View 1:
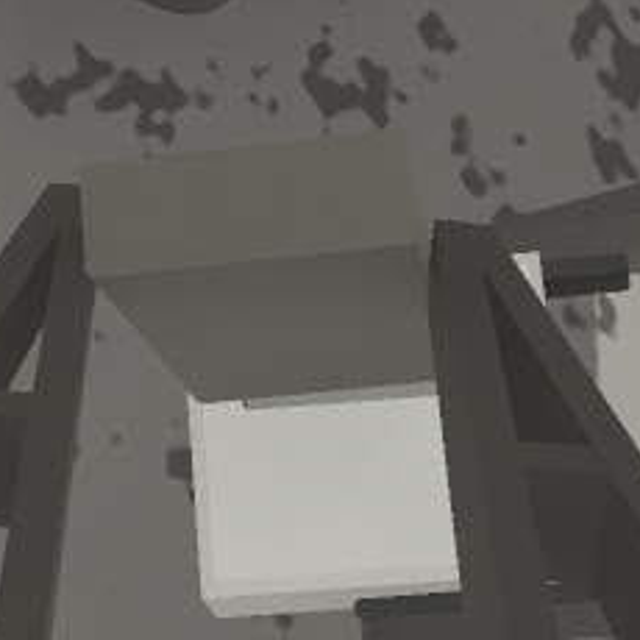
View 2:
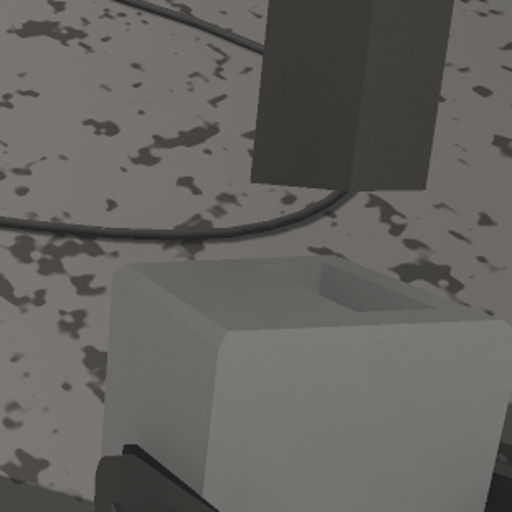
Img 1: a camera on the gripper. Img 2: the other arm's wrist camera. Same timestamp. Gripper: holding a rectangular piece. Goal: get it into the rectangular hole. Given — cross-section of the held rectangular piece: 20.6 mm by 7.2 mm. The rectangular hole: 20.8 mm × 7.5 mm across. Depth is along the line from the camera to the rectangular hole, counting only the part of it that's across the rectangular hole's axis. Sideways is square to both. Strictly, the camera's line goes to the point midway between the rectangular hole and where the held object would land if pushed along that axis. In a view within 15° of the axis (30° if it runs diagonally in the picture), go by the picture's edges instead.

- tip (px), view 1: (318, 346)
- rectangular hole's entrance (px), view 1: (361, 356)
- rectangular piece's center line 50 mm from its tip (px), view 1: (246, 204)
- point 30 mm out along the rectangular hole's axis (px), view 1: (367, 293)
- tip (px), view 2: (328, 186)
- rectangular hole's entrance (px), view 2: (337, 284)
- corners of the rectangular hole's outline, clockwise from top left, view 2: (256, 264), (322, 261), (438, 308), (356, 312)
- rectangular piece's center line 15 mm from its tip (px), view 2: (348, 30)
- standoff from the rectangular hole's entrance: 0.0095 m
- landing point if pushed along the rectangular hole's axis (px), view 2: (315, 276)
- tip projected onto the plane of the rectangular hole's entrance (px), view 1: (319, 364)

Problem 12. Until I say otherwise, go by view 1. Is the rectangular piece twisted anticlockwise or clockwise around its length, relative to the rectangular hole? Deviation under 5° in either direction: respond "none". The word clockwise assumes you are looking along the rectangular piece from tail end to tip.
none

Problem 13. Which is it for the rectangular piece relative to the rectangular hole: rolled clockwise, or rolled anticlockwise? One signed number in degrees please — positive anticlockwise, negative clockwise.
1

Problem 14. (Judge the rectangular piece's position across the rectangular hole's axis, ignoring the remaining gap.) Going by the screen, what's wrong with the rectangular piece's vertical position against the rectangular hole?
It's low

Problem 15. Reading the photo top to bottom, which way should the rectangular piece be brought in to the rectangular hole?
Toward the top

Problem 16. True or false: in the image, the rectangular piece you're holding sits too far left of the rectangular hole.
True

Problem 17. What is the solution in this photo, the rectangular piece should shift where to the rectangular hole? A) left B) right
B

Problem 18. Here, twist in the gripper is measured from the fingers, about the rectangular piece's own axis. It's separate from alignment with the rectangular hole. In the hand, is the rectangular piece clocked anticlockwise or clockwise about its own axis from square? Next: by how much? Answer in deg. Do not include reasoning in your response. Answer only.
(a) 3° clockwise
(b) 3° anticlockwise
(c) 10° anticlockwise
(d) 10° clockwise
c

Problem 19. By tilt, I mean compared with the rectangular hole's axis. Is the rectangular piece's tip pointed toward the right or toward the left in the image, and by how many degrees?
Toward the right, 5°

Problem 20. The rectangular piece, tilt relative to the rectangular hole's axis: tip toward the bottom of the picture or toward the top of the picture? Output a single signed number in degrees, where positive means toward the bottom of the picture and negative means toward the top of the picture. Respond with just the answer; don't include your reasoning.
1

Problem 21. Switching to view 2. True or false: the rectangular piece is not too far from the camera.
False

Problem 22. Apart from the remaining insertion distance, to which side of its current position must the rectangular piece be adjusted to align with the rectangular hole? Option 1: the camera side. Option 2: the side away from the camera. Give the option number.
1
